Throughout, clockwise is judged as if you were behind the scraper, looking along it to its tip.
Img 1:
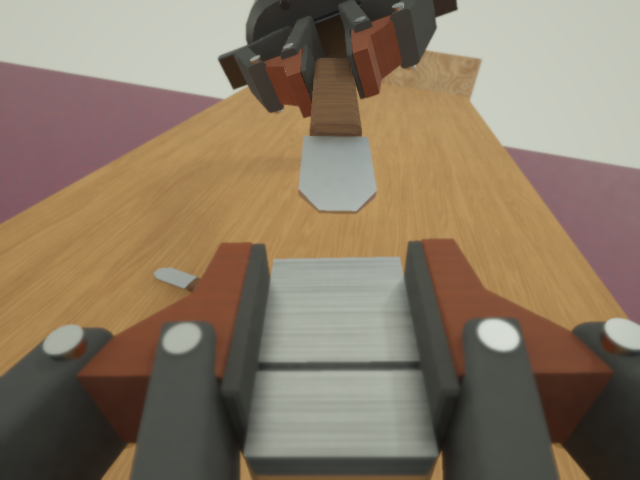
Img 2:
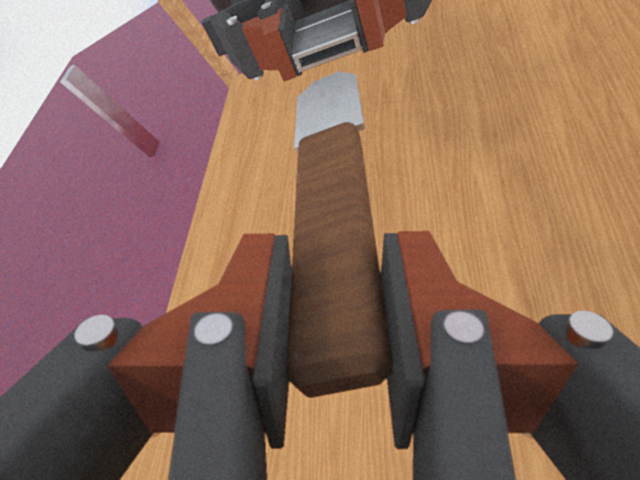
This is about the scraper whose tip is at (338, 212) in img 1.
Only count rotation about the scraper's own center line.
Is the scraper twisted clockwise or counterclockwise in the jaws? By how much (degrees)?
Counterclockwise, 20°
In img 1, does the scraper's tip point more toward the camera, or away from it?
Toward
